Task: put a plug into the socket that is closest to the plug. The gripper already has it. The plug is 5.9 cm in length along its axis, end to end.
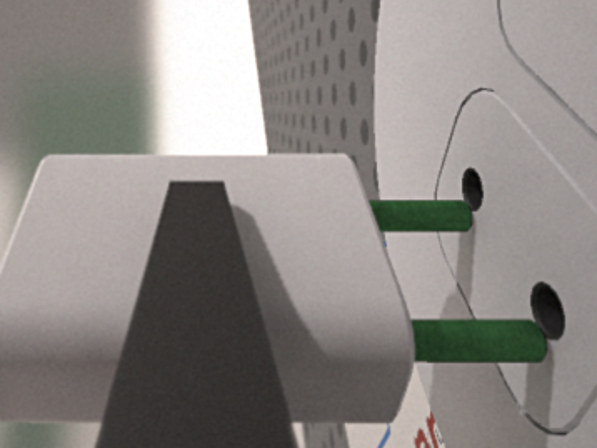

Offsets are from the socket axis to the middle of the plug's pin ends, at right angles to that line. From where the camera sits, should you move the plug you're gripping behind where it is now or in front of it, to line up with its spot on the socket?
In front
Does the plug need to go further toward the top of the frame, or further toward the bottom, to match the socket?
Further toward the top
